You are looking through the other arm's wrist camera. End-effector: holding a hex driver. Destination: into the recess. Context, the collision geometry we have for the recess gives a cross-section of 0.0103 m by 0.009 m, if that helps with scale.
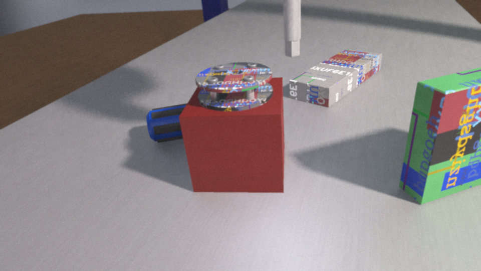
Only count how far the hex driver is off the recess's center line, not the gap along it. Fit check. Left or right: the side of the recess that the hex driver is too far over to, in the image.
Right
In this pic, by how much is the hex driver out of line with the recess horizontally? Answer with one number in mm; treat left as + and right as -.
-35.5 mm
